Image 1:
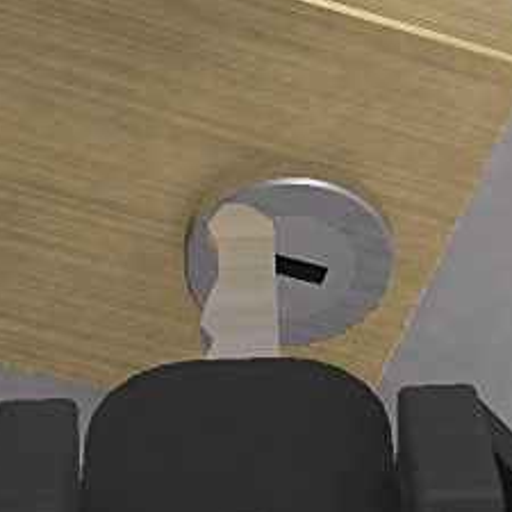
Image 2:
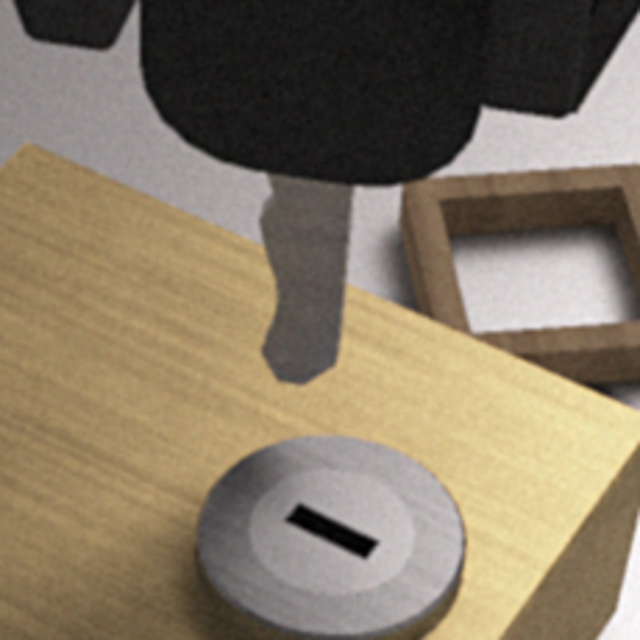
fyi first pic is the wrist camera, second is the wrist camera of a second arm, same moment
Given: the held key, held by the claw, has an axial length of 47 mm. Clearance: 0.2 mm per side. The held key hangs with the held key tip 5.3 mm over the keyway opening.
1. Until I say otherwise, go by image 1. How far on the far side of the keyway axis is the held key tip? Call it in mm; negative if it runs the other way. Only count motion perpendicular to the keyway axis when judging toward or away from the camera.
-11.3
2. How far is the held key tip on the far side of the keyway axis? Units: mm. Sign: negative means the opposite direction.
-11.3
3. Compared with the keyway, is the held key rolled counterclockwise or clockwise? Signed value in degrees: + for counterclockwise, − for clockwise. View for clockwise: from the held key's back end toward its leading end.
20
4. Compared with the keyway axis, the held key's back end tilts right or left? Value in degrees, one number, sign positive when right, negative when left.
0
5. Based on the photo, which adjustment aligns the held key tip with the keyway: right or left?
Right
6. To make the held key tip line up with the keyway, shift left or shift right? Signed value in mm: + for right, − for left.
5.3
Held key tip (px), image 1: (235, 212)
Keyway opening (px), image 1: (290, 267)
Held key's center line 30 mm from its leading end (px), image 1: (238, 436)
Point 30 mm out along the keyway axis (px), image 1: (303, 487)
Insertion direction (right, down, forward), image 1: [-0.07, -0.43, 0.90]
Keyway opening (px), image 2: (331, 531)
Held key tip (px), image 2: (292, 375)
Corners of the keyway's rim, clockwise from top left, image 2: (298, 502), (380, 542), (365, 561), (283, 521)
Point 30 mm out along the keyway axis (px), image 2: (356, 256)
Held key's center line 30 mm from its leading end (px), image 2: (311, 84)
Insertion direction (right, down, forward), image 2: [-0.01, 0.61, 0.79]
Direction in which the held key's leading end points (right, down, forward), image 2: [-0.01, 0.61, 0.79]
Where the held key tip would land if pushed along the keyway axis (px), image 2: (289, 420)
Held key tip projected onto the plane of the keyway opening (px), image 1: (234, 179)
